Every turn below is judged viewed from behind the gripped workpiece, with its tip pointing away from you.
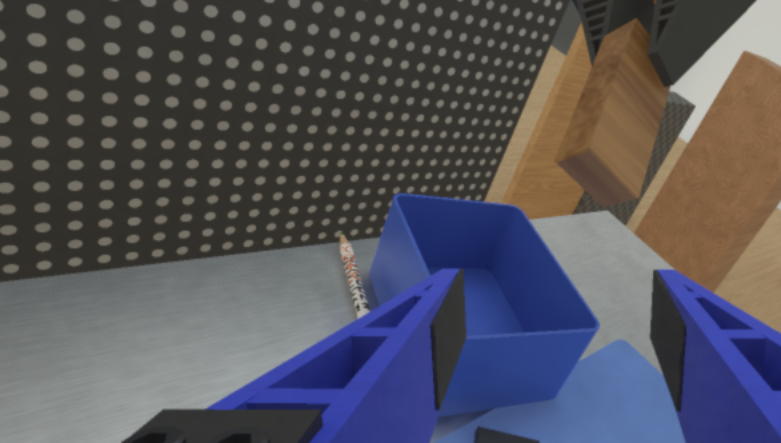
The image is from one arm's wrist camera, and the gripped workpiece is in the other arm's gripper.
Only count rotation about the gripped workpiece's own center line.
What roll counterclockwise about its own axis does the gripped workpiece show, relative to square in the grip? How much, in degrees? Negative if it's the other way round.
-12
